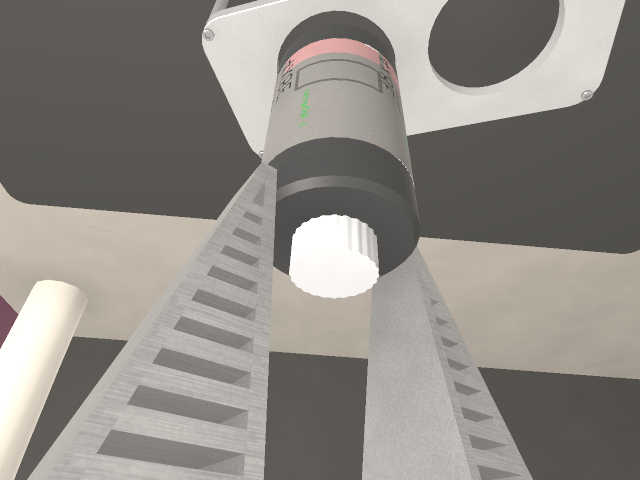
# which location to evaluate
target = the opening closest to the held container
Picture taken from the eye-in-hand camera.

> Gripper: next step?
It's lined up and straight, so push it straight in.
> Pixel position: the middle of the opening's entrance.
[336, 72]
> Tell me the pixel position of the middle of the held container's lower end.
[336, 82]
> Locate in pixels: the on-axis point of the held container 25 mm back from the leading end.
[336, 116]
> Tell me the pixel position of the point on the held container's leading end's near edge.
[337, 26]
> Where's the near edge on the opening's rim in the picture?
[336, 10]
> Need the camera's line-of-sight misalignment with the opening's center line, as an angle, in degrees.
29.7
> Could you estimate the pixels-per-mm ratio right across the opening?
2.2
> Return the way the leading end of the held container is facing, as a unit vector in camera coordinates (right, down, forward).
[0.03, -0.78, 0.62]
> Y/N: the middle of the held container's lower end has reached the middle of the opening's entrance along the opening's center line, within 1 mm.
no
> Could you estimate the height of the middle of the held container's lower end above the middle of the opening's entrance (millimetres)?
8
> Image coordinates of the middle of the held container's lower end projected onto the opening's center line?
[336, 82]
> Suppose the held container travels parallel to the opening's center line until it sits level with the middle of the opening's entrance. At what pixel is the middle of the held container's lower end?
[337, 73]
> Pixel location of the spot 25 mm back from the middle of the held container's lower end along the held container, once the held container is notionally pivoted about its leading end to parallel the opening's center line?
[336, 116]
